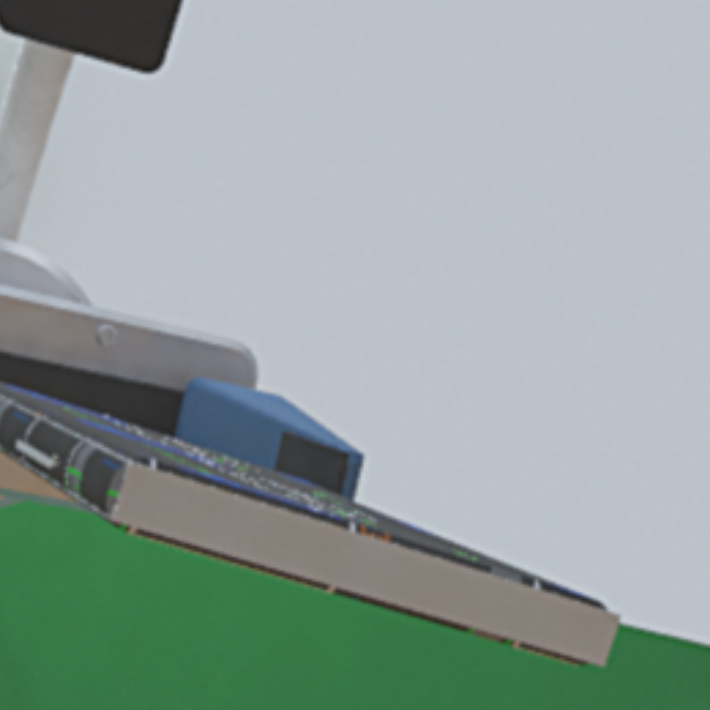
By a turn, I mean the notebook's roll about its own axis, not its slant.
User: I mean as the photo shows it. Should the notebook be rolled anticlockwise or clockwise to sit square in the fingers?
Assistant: Anticlockwise
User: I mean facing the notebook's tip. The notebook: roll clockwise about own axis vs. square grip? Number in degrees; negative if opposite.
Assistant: +6
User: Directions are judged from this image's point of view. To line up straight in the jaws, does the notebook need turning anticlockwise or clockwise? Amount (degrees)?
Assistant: Anticlockwise, 6°
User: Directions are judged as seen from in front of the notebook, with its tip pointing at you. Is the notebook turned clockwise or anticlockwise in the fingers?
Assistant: Clockwise
